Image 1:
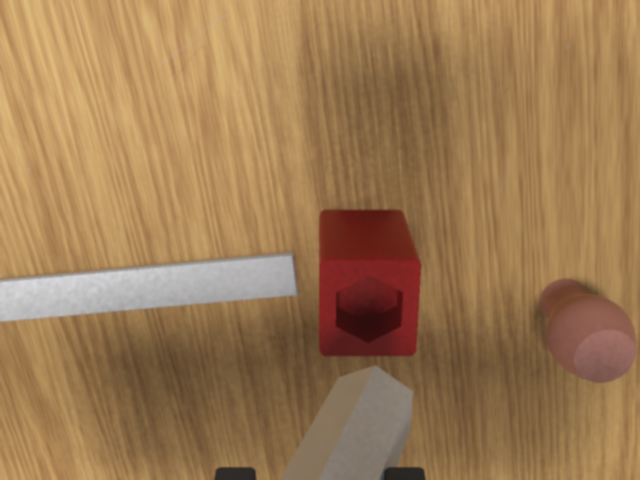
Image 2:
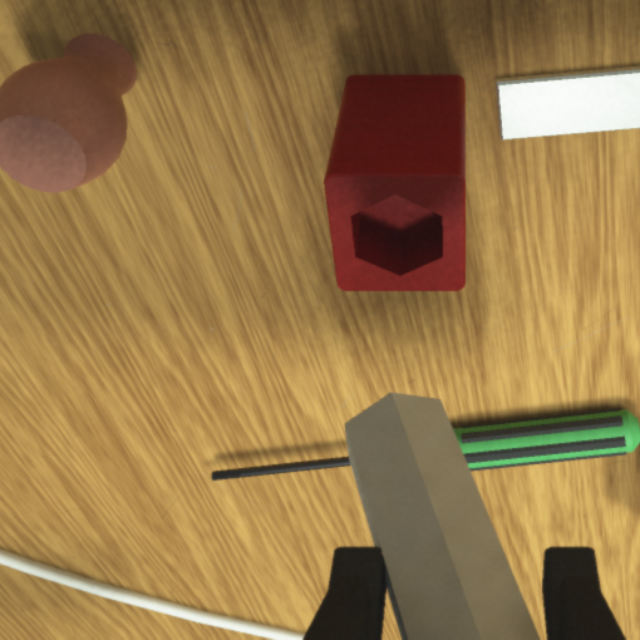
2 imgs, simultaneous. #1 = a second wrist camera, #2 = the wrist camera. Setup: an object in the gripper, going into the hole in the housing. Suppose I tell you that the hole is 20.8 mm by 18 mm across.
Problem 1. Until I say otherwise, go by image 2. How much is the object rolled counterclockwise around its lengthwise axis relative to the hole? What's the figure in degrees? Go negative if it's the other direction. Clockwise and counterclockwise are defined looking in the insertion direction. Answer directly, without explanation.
0
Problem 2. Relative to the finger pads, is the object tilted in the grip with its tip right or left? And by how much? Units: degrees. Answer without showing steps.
Left, 19°
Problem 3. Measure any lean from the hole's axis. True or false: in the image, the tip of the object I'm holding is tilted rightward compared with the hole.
False
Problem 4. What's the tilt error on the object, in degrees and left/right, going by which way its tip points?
19° left
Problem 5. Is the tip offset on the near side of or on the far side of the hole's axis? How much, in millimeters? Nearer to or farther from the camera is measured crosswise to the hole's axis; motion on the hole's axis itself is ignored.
Far side, 2.3 mm
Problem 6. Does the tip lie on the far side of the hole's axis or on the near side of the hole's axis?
Far side
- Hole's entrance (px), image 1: (369, 309)
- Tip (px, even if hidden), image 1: (375, 399)
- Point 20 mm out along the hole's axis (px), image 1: (374, 347)
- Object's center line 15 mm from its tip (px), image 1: (355, 443)
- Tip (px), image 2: (392, 424)
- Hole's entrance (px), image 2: (397, 236)
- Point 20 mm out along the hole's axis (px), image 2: (391, 304)
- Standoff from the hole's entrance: 45.6 mm
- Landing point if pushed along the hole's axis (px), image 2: (406, 246)
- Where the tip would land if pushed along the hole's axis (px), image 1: (363, 301)
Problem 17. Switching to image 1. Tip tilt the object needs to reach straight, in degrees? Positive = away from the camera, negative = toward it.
-3°
